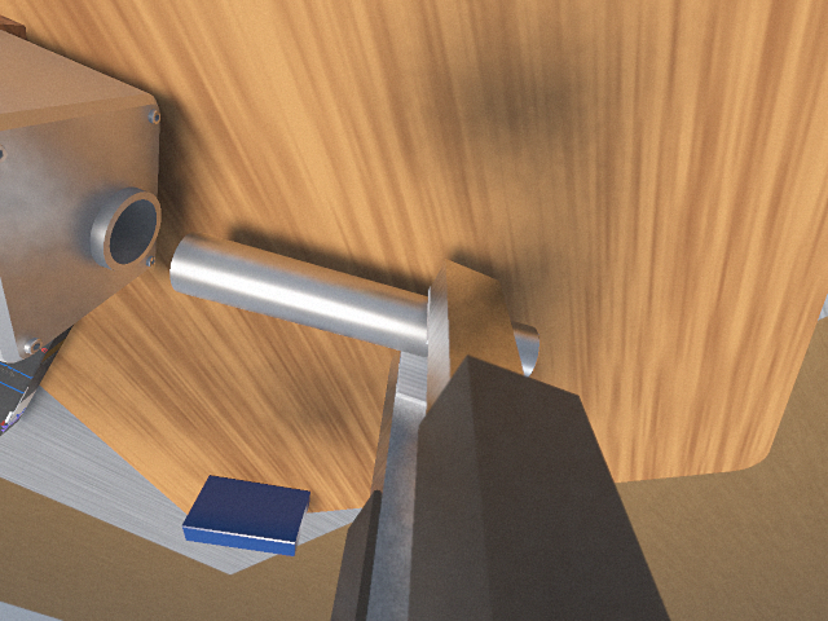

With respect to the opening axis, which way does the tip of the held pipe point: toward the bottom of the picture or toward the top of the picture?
down
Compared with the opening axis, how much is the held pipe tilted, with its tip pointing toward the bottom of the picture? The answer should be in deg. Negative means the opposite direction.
5
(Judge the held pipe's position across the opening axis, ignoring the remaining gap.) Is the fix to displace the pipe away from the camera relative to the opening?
No
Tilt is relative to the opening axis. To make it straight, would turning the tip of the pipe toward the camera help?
Yes
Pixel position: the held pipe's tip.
(189,262)
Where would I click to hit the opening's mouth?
(135,232)
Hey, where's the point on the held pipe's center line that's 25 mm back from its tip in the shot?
(264,282)
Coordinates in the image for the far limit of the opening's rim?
(152,238)
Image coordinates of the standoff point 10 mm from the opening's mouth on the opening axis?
(168,244)
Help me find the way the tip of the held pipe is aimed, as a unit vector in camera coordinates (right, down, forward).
[-0.96, -0.27, -0.12]
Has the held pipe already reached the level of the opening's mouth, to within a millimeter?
no
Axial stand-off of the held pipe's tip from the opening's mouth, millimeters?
15 mm
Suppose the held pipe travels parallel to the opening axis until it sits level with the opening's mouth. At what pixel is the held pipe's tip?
(140,244)
